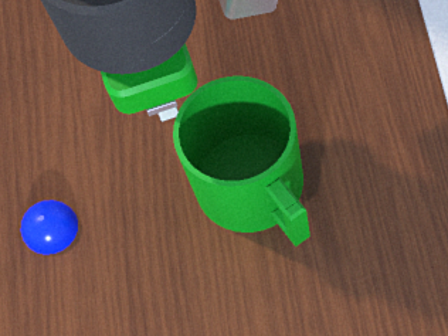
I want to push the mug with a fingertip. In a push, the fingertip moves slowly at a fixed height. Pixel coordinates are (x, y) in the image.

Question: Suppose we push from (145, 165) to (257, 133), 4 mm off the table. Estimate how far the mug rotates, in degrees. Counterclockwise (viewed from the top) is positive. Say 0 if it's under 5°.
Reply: -48
